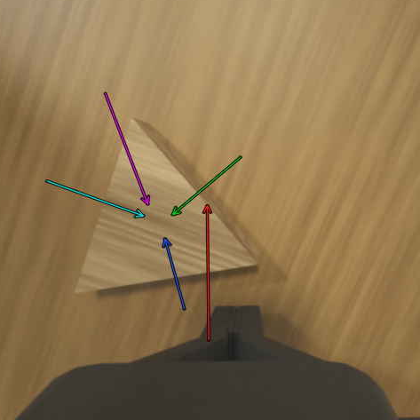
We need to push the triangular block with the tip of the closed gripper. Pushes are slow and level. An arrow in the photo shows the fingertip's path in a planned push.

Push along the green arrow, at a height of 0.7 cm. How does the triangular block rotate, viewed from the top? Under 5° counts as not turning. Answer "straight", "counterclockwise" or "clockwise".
straight
